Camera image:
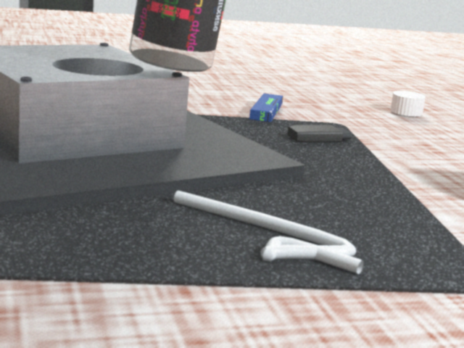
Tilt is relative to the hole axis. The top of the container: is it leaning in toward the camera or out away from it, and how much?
In toward the camera, 4 degrees

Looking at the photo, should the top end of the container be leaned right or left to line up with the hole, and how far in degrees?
Left, 6°

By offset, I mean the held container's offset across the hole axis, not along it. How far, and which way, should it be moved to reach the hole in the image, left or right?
42.7 mm left
